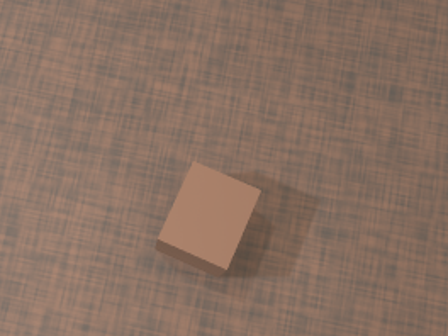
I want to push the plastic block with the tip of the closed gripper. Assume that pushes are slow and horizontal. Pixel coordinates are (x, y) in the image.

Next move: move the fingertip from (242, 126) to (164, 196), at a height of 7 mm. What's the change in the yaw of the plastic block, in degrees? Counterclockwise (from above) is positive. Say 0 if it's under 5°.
49
